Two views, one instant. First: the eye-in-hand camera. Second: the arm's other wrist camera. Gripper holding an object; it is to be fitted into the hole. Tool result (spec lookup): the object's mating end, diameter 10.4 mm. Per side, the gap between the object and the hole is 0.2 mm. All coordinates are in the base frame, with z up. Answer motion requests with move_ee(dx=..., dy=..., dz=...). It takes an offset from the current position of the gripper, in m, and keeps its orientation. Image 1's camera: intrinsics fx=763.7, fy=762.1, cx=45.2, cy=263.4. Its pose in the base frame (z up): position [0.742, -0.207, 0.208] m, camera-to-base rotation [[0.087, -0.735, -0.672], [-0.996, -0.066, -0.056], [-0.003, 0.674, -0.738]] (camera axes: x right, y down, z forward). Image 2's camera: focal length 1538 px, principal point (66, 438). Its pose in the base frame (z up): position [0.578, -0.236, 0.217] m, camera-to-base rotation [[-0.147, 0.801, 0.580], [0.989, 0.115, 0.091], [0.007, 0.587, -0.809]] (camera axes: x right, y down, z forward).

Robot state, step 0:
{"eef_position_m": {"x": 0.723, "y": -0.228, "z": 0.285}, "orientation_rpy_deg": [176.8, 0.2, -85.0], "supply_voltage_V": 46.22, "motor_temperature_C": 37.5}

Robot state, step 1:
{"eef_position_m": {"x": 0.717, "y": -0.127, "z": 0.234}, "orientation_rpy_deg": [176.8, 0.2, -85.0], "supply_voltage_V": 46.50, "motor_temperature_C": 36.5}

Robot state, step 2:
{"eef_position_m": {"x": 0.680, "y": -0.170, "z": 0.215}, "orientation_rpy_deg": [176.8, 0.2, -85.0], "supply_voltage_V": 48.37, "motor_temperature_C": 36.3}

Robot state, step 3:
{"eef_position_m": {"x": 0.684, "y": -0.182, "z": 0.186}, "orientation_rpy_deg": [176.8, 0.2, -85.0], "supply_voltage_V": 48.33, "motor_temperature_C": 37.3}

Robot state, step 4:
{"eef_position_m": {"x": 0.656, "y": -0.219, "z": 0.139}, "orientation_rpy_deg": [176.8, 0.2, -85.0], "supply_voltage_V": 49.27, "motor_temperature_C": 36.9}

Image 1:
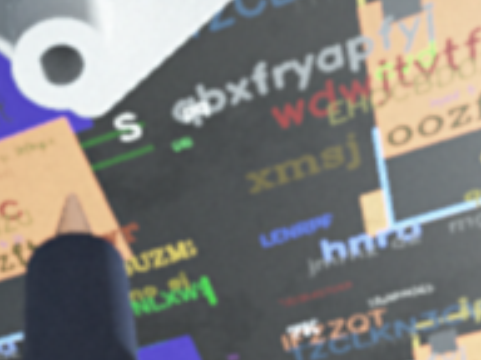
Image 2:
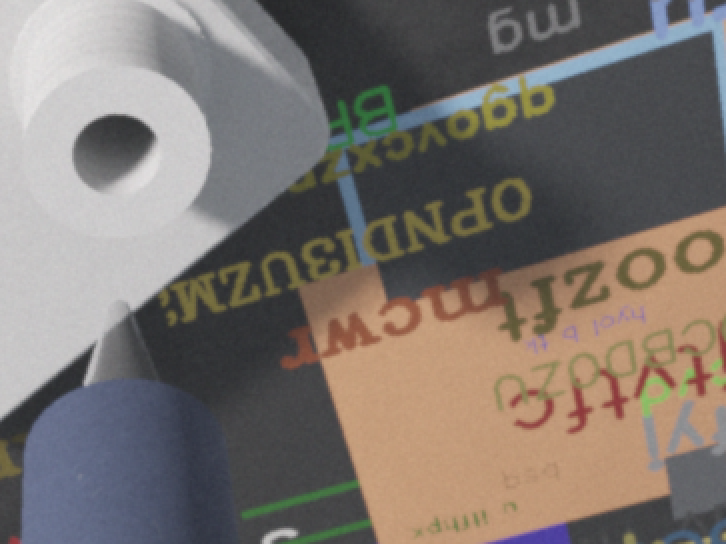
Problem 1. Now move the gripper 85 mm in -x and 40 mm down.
move_ee(dx=-0.085, dy=0.000, dz=-0.040)
